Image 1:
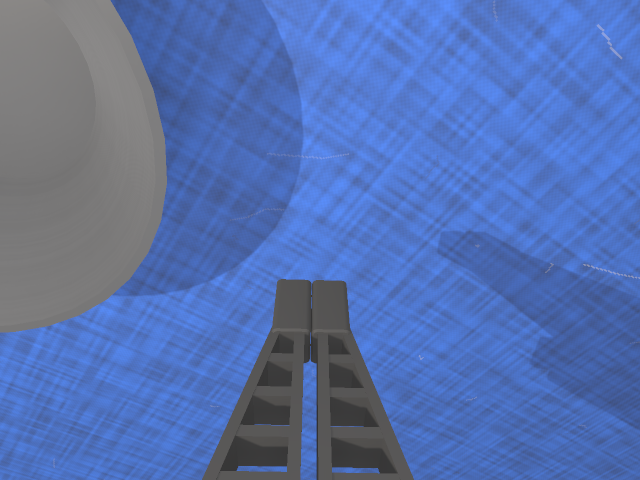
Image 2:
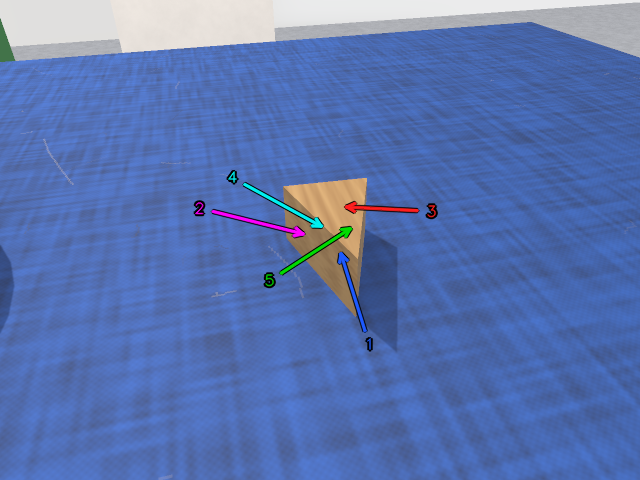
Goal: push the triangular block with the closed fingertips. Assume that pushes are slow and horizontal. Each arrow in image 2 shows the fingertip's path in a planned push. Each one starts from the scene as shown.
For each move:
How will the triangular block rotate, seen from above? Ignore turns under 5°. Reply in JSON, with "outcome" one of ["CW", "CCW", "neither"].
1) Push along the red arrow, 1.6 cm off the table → {"outcome": "CCW"}
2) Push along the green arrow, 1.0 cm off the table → {"outcome": "CCW"}
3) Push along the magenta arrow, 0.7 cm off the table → {"outcome": "CW"}
